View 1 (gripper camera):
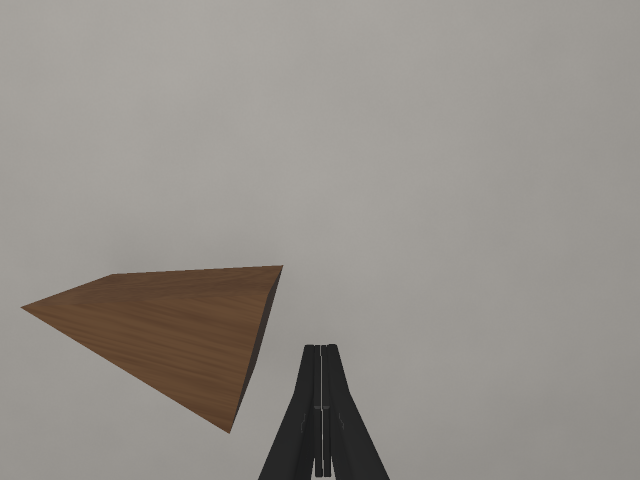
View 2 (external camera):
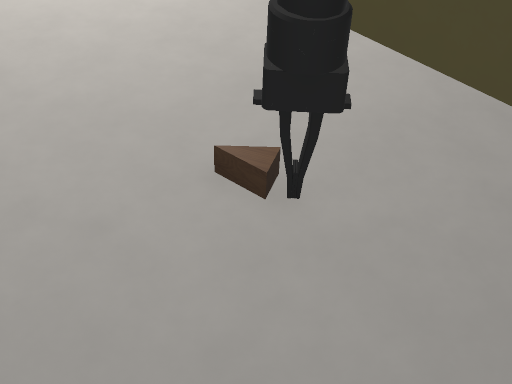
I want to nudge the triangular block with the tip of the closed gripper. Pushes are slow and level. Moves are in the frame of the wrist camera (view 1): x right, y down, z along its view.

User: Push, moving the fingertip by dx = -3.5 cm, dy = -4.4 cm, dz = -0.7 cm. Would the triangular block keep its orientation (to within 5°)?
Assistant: No.

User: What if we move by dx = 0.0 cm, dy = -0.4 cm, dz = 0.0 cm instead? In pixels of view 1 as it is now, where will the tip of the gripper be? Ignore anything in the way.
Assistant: (320, 360)
